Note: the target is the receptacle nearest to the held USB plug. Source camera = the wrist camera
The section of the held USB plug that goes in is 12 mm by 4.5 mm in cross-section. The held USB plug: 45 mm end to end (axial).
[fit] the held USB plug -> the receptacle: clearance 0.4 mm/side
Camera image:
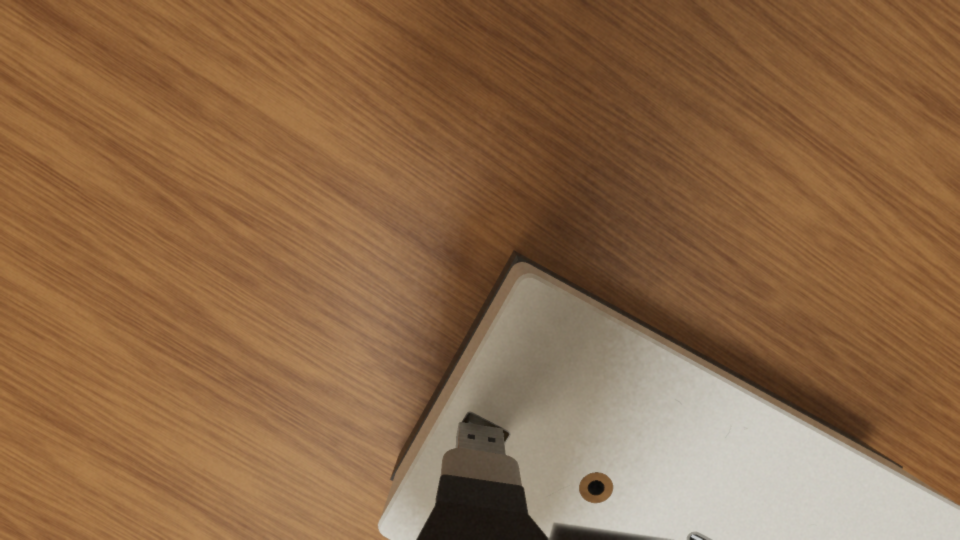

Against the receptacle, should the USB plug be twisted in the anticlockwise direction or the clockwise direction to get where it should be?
clockwise

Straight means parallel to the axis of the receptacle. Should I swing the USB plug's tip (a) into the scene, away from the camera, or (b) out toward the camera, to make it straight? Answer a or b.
a

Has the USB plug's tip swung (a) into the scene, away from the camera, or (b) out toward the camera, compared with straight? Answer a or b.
b

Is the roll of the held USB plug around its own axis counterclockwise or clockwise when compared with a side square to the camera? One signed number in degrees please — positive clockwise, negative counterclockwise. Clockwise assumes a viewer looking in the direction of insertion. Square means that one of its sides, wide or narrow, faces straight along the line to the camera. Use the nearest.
+13

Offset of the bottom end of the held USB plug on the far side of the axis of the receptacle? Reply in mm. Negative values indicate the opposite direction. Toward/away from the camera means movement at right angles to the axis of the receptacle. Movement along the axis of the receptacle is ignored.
+0.1

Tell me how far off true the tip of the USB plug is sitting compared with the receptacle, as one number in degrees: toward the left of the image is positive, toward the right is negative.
2°

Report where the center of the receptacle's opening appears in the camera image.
(485, 430)

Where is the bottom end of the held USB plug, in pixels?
(479, 431)

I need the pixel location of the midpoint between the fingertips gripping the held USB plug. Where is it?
(473, 520)

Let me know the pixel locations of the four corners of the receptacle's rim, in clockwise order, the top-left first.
(468, 411), (510, 433), (500, 448), (459, 427)

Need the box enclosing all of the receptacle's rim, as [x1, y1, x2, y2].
[459, 411, 510, 448]

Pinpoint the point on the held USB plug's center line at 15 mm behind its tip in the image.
(480, 472)

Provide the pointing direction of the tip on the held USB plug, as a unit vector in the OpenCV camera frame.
[-0.02, -0.24, 0.97]

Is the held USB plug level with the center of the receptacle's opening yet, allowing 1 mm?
Yes

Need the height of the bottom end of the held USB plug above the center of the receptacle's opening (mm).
0.6 mm

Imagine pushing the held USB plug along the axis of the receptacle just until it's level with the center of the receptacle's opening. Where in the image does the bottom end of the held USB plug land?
(479, 430)
